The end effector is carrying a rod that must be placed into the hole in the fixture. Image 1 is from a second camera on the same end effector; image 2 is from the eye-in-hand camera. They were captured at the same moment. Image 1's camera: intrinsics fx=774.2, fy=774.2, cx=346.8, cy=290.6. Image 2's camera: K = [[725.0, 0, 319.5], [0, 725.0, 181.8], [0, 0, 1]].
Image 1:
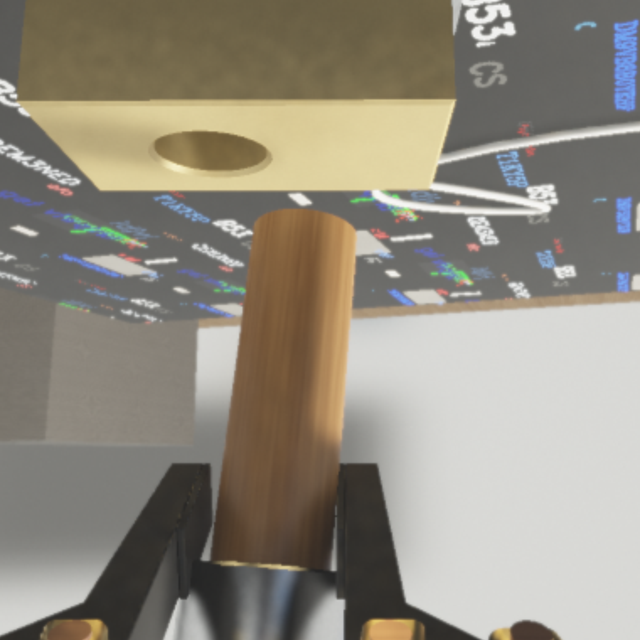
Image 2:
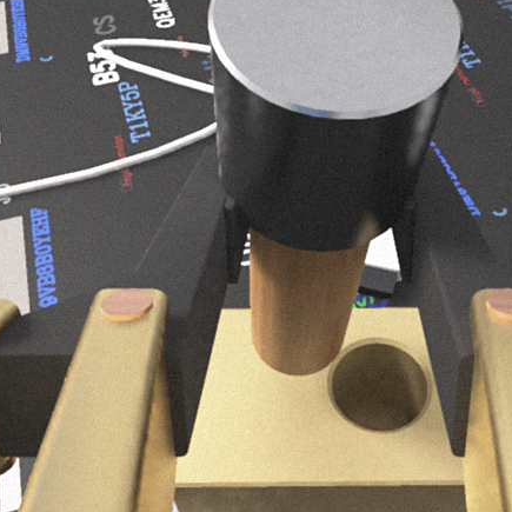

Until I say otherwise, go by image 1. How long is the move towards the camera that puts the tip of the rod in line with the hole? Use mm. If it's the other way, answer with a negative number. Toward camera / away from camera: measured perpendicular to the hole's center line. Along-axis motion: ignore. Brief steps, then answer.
Image 1: tip at (305, 233), hole at (211, 155)
Image 2: tip at (298, 329), hole at (379, 383)
Let g be the gap along the axis, d the offset away from image 1's camera, and s the offset to the right in image 1
s ≈ 17.9 mm
In image 1 it looks 13.2 mm out along the axis: 0.93 g + 0.37 d - 0.02 s = 13.2
In image 2 it looks 8.1 mm out along the axis: 0.48 g + 0.88 d - 0.04 s = 8.1
Solving: g = 13.5 mm, d = 2.6 mm
Answer: 2.6

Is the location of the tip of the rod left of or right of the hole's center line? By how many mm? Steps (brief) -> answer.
Tip at (305, 233), hole at (211, 155)
Gap along the axis ≈ 13.6 mm
Pushed straight in, it lands at (306, 165)
Its miss has a component of 95.3 px right
Scale that way ≈ 5.31 px/mm
Offset = 95.3 / 5.31 = 17.9 mm
Answer: right, 17.9 mm

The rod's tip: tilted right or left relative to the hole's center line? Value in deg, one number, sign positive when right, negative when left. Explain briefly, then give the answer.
Tip at (305, 233)
50 mm back along its center line: (276, 505)
If it were straight, that would be at (302, 507)
The difference has a component of 27.6 px left
At about 5.89 px/mm, that's 27.6 / 5.89 = 4.7 mm
Its rear end leans asin(4.7 / 50) = 5° that way, so its tip points right
Answer: 5

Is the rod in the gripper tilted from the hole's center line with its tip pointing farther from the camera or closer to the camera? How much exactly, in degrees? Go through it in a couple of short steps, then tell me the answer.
If it were straight, the rod would be seen about 74° from end-on
It's seen about 64° from end-on
Its rear end leans 74 - 64 = 10° closer to the camera, so its tip points farther from the camera
Answer: farther, 10 degrees
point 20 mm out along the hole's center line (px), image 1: (207, 259)
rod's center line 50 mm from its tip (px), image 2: (313, 203)
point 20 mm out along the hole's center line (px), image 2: (385, 333)
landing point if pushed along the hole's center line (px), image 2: (299, 363)
